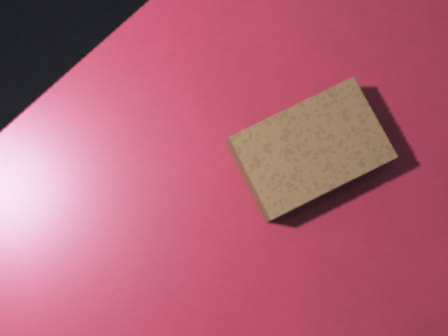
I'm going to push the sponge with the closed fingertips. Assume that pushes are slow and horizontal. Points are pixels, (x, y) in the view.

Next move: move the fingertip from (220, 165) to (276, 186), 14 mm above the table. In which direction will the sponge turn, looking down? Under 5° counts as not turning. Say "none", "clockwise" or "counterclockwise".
counterclockwise

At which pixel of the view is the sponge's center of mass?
(309, 150)

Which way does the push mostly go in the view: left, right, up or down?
right
